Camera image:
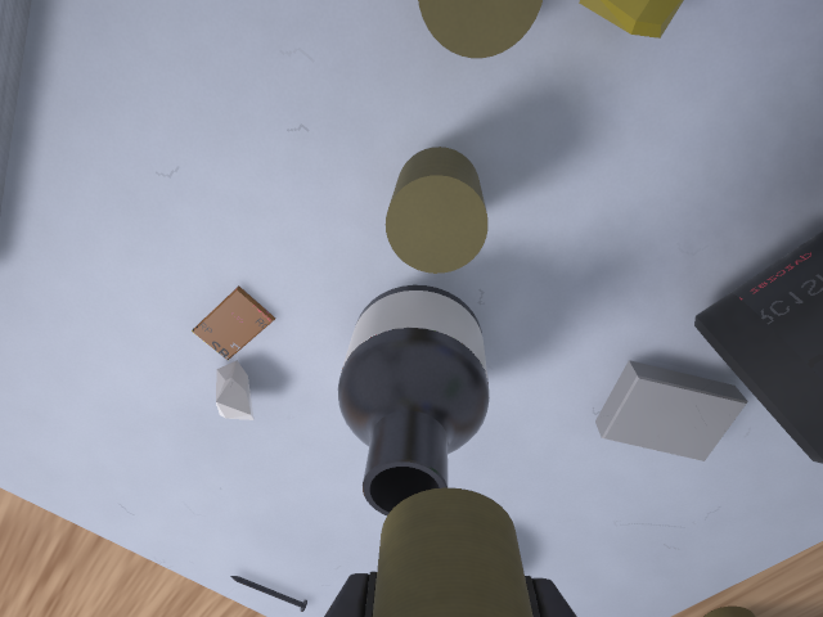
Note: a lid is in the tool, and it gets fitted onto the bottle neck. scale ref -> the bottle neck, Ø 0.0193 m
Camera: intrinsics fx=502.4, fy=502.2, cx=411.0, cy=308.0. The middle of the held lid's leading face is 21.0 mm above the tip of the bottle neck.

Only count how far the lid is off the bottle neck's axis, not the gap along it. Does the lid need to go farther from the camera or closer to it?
Farther from the camera, by 13.3 mm.
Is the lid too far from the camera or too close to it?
Too close to the camera, by 13.3 mm.
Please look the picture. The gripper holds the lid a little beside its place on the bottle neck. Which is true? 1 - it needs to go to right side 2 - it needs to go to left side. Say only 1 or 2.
2
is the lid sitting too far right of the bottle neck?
yes
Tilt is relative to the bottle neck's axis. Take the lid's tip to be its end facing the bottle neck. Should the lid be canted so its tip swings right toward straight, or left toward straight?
Right
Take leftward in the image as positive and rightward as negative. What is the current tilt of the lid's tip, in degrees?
2°
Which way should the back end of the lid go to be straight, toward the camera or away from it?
Away from the camera, by 5°.
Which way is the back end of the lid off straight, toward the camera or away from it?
Toward the camera, by 5°.
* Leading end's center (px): (448, 538)
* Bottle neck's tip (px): (404, 492)
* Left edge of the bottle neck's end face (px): (362, 489)
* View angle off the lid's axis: 49°
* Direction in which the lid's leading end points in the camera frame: [0.03, -0.41, 0.91]
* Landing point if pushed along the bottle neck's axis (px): (447, 450)
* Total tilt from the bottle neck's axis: 5°
